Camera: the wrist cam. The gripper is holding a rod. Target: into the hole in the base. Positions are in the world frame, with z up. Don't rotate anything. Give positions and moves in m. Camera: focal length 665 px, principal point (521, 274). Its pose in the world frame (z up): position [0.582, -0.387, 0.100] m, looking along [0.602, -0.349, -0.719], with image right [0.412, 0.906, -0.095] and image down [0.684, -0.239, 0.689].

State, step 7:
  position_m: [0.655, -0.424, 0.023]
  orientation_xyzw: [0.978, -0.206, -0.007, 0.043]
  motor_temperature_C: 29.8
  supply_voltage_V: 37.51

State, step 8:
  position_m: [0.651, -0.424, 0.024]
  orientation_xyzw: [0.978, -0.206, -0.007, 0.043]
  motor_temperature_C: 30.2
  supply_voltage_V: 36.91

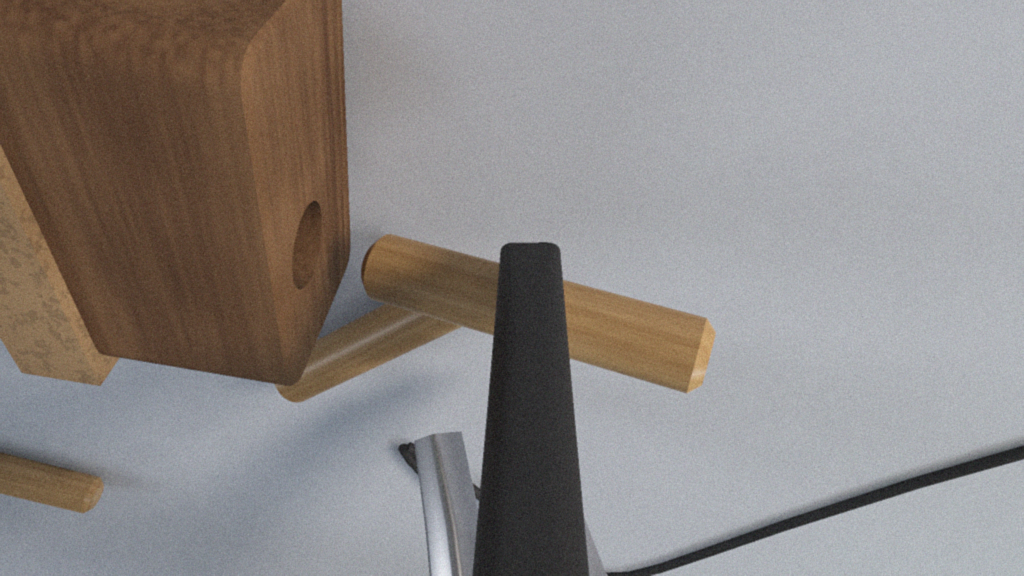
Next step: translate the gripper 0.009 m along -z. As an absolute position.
[0.651, -0.424, 0.015]
